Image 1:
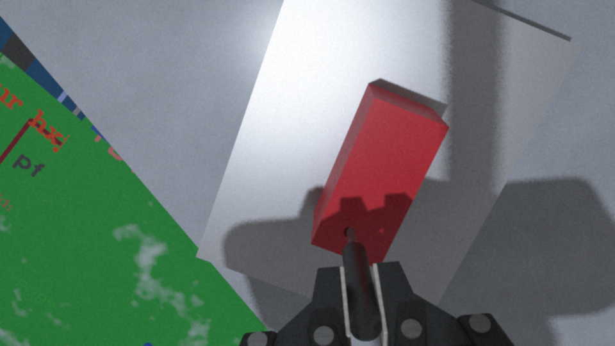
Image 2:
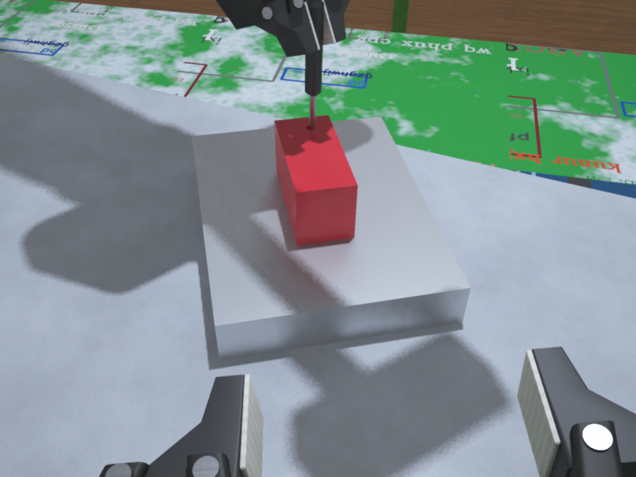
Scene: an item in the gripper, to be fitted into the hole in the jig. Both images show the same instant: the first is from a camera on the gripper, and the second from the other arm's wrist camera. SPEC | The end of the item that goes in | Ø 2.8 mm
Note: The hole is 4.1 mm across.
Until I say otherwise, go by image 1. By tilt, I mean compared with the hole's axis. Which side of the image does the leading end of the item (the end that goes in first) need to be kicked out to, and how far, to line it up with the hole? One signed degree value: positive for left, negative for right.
-2°

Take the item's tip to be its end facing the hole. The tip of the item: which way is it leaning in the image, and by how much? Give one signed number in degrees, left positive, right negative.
2°

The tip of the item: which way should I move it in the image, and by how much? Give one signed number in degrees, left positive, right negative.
-2°

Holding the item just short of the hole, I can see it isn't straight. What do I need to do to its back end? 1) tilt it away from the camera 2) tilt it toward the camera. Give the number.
1

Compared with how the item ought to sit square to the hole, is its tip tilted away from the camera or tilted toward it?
Away from the camera

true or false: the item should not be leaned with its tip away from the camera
true

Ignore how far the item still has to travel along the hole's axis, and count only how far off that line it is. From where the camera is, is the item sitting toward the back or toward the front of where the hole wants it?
front

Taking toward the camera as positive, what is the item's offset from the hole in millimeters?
2.0 mm
